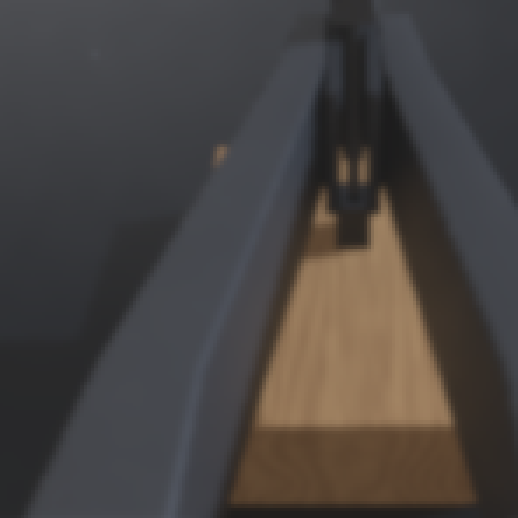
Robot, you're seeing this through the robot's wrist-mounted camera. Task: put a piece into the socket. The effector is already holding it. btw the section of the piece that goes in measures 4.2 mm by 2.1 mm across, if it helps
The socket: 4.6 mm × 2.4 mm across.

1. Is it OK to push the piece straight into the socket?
Yes. It's lined up and straight, so guide it straight in.
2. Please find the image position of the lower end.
(353, 187)
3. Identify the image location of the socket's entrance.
(353, 195)
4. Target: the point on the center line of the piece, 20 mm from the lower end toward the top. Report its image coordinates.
(353, 75)
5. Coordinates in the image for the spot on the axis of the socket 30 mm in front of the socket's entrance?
(353, 24)
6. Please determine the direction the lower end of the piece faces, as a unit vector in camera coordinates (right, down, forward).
[0.00, 0.93, 0.36]
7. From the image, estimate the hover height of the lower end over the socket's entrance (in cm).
0.1
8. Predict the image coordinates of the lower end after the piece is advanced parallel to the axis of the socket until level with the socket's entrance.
(353, 195)
